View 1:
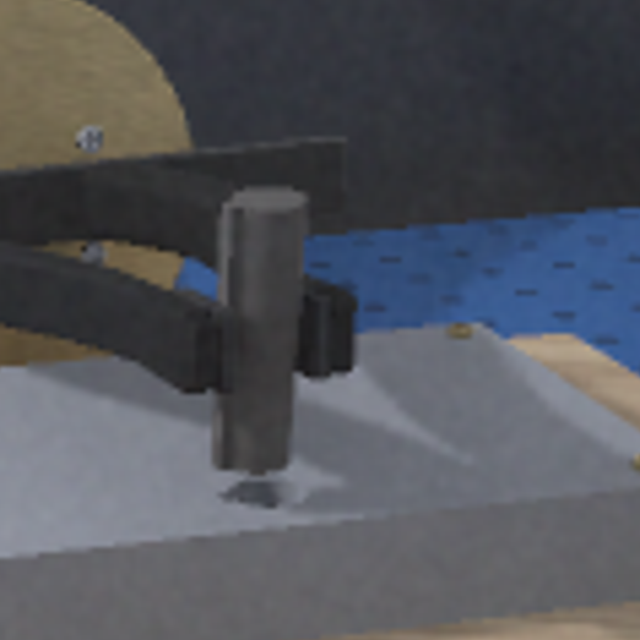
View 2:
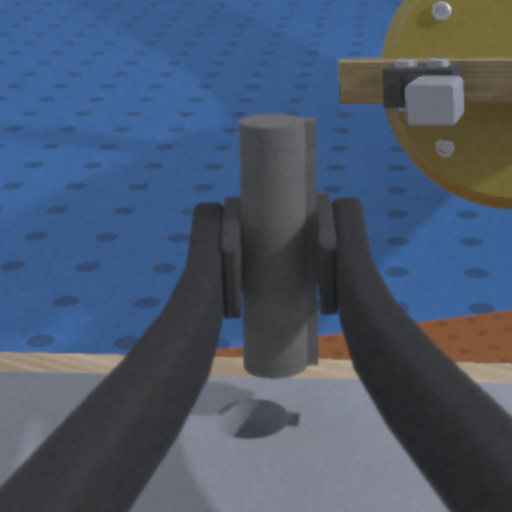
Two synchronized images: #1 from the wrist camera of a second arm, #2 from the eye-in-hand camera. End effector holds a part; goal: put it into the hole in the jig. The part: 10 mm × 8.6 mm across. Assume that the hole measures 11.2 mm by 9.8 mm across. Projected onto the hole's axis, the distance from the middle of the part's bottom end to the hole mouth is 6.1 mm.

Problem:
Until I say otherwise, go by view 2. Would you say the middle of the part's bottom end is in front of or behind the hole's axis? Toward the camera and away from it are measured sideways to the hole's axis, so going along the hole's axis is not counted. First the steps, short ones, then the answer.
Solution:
View 2: leading end at [275, 364], hole at [252, 418]
View 1: leading end at [254, 459], hole at [268, 492]
Let g be the gap along the axis, d the offset away from view 2's camera, and s the offset to the right in view 2
s ≈ 3.3 mm
In view 2 it looks 6.6 mm out along the axis: 0.86 g + 0.51 d - 0.01 s = 6.6
In view 1 it looks 4.0 mm out along the axis: 0.92 g - 0.35 d - 0.17 s = 4.0
Solving: g = 6.0 mm, d = 2.8 mm
Answer: behind
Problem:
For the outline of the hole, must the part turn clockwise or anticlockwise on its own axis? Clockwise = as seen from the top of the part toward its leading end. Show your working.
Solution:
Across its leading end, its midline runs from [238, 367] to [312, 362]
Matched to the hole, that would run from [238, 364] to [312, 365]
So it's rolled about 13° anticlockwise
Answer: clockwise
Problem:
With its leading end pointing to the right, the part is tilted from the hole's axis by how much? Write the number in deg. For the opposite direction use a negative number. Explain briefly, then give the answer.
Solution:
Leading end at [275, 364]
30 mm back along its center line: [272, 145]
If it were straight, that would be at [270, 150]
The difference has a component of 2.0 px to the right
At about 7.71 px/mm, that's 2.0 / 7.71 = 0.3 mm
Its top leans asin(0.3 / 30) = 1° that way, so its leading end points to the left
Answer: -1
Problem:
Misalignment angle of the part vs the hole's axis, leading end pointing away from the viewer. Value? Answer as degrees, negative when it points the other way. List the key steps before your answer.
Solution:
If it were straight, the part would be seen about 62° from end-on
It's seen about 66° from end-on
Its top leans 66 - 62 = 4° away from the viewer, so its leading end points toward the viewer
Answer: -4
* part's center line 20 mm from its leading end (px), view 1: [263, 308]
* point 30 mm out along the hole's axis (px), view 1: [275, 262]
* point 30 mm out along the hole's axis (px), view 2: [245, 203]
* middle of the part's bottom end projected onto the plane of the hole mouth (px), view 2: [276, 406]
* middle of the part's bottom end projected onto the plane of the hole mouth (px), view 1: [253, 504]
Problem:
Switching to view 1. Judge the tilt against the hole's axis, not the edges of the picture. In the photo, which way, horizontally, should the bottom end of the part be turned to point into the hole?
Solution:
Right
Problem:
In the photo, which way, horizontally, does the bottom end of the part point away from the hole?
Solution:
Left
